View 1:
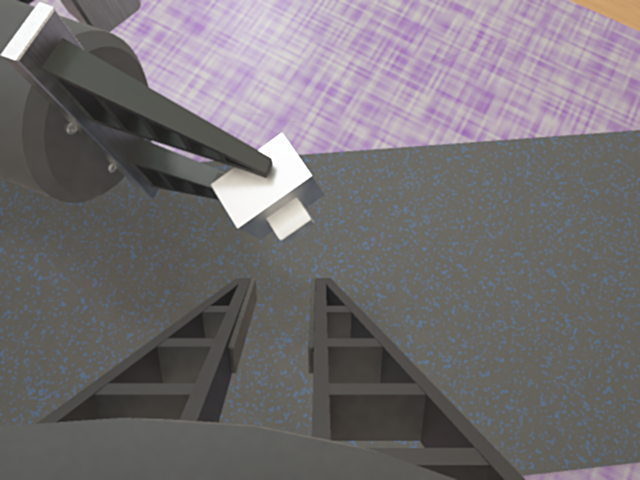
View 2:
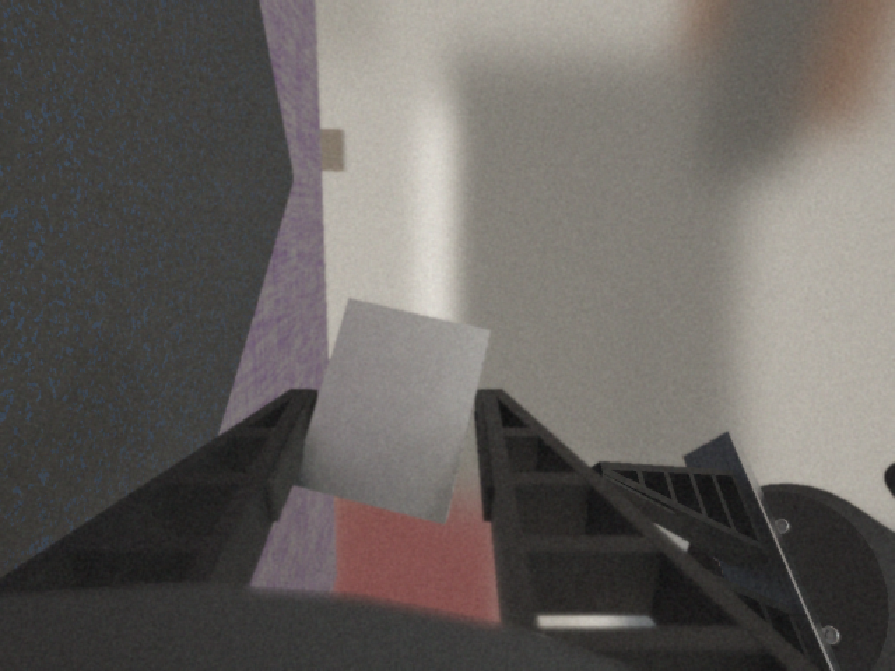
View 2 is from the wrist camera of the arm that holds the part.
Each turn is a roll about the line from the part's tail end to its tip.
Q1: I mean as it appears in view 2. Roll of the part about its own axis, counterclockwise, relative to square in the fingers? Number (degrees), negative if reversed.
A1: -14
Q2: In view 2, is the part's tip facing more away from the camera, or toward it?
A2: Away
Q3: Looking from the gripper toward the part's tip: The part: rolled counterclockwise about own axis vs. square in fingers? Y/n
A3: No
